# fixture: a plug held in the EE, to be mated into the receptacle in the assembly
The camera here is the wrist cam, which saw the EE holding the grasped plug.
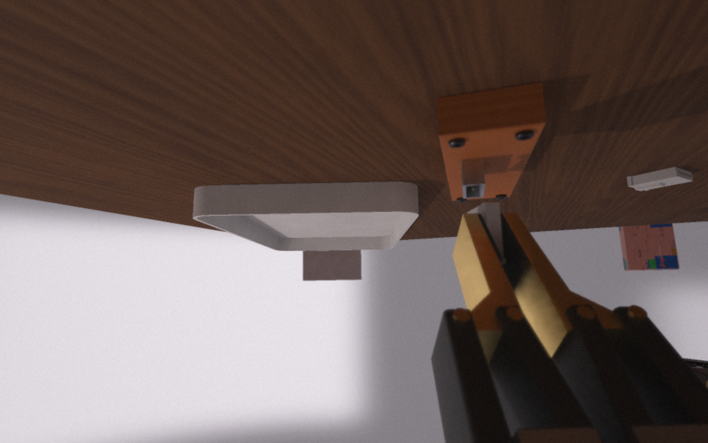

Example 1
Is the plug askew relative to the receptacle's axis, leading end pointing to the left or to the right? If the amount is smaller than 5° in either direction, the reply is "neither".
neither
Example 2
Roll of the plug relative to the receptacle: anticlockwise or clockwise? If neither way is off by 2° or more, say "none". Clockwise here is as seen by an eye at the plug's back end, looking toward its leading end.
clockwise
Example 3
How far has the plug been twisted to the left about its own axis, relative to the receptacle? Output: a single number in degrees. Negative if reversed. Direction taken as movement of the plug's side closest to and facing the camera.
-19
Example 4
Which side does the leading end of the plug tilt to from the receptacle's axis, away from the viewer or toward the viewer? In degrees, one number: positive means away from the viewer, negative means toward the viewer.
0
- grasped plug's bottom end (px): x=481, y=207
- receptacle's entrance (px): x=473, y=191
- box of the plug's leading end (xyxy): [466, 201, 499, 212]
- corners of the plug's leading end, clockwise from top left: x=466, y=212, x=485, y=201, x=499, y=201, x=479, y=211
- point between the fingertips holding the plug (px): x=483, y=235
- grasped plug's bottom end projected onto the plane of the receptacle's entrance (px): x=480, y=191
